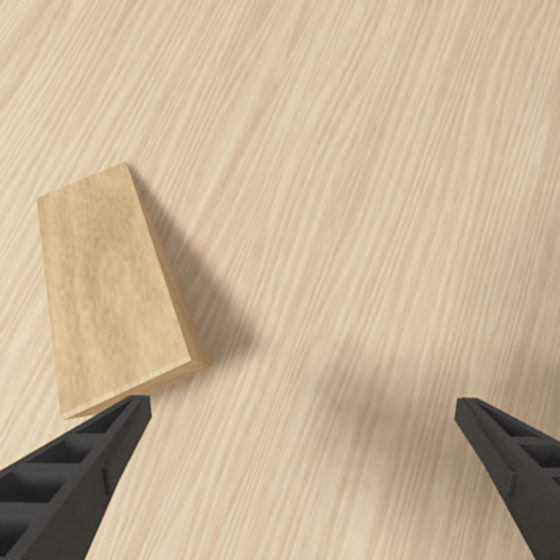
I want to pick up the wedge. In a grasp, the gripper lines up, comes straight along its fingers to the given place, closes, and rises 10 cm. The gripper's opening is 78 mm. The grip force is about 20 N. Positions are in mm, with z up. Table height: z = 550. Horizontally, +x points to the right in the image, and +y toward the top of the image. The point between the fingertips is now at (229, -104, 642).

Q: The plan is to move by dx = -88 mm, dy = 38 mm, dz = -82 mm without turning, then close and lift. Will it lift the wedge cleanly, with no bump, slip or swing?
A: No.

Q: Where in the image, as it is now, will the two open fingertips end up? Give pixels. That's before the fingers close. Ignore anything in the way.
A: (23, 311) and (189, 312)
